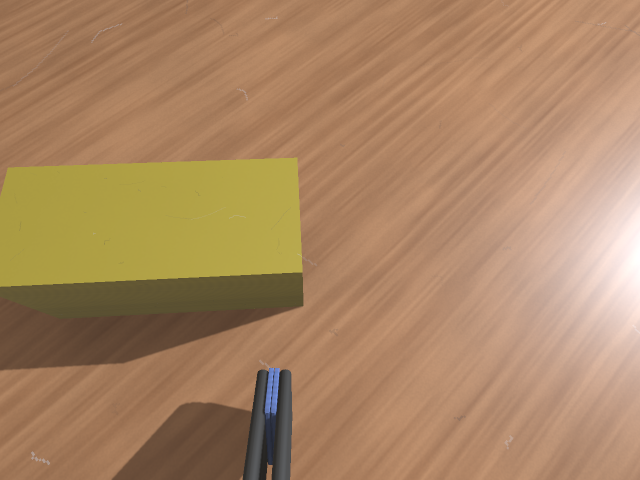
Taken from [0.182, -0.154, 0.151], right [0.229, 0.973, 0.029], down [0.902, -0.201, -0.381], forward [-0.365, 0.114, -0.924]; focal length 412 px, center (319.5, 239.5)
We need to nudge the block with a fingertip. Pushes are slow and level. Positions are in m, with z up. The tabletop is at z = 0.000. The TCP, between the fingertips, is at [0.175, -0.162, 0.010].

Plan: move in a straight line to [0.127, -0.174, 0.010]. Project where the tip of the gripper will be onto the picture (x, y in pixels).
[218, 261]

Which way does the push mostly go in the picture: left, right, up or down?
up

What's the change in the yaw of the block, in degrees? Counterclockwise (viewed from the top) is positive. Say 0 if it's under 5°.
21
